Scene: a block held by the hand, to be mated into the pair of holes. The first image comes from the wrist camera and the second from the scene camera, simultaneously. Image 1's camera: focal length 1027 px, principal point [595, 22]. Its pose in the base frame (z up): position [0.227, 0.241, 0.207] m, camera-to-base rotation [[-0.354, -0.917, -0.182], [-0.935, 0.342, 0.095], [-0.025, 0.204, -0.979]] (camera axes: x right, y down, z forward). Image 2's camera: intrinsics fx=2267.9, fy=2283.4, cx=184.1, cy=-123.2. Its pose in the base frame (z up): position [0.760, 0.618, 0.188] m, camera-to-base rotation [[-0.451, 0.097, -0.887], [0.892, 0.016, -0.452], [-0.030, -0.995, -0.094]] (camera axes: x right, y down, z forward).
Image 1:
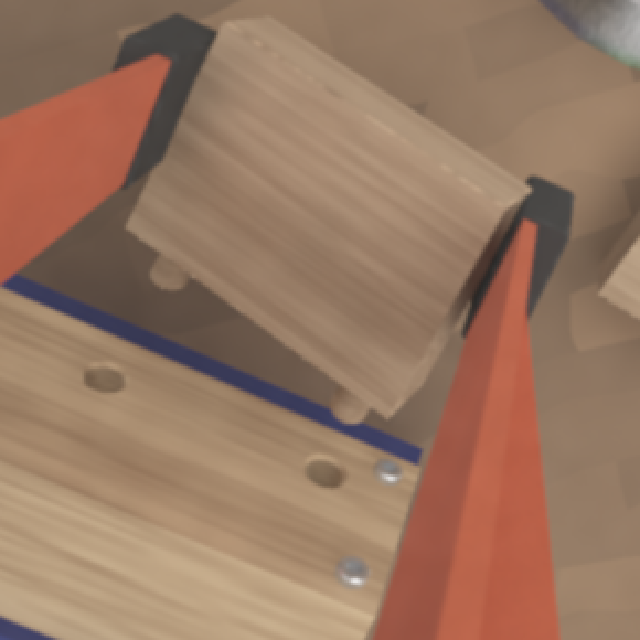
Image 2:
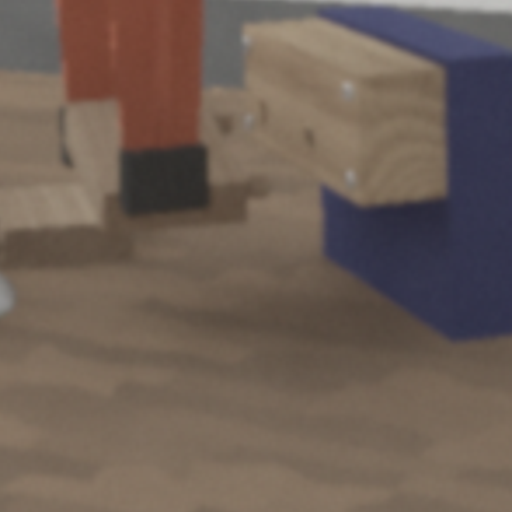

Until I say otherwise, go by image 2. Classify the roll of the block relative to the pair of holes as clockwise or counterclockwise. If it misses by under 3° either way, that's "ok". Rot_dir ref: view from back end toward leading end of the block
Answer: clockwise
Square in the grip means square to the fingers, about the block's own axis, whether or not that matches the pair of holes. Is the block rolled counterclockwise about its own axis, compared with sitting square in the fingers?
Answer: no
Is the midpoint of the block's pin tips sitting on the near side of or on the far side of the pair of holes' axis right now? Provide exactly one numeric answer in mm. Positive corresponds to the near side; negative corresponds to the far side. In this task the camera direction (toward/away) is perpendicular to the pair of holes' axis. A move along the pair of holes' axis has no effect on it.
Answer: -1.3
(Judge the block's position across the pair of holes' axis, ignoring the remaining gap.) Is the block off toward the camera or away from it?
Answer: away
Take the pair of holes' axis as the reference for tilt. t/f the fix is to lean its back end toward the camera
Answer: true
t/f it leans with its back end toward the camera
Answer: false
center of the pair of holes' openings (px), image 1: [216, 424]
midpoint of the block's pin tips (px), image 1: [254, 345]
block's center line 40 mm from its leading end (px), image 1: [353, 154]
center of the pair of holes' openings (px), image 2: [285, 125]
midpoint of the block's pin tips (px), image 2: [248, 153]
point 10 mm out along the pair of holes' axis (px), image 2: [253, 128]
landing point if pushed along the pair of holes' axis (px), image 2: [286, 149]
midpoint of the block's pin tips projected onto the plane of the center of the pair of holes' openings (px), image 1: [230, 399]
